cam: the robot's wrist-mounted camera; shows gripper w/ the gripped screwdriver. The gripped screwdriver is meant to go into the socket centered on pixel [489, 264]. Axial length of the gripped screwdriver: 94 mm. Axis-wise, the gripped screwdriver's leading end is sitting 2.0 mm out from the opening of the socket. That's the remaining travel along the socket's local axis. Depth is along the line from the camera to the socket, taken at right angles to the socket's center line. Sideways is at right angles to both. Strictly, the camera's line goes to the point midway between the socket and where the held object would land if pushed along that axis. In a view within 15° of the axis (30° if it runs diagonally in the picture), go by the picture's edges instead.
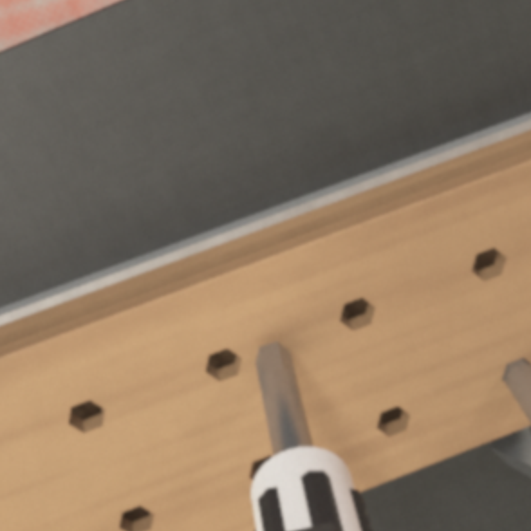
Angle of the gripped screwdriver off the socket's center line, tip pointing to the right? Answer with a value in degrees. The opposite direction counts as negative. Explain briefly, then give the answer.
Tip at (272, 355)
30 mm back along its center line: (293, 453)
If it were straight, that would be at (303, 450)
The difference has a component of 10.2 px to the left
At about 6.22 px/mm, that's 10.2 / 6.22 = 1.6 mm
Its rear end leans asin(1.6 / 30) = 3° that way, so its tip points to the right
So: 3

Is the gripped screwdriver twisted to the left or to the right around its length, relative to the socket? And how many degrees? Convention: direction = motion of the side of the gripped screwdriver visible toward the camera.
right, 3°

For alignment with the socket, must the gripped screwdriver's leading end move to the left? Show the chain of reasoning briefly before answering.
Tip at (272, 355), socket at (489, 264)
Gap along the axis ≈ 2.0 mm
Pushed straight in, it lands at (270, 350)
Its miss has a component of 233.1 px to the left
Scale that way ≈ 5.37 px/mm
Offset = 233.1 / 5.37 = 43.4 mm
So: no
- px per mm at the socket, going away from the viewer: 4.5
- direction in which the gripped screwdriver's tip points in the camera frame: [-0.17, -0.40, 0.90]
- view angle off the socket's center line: 33°
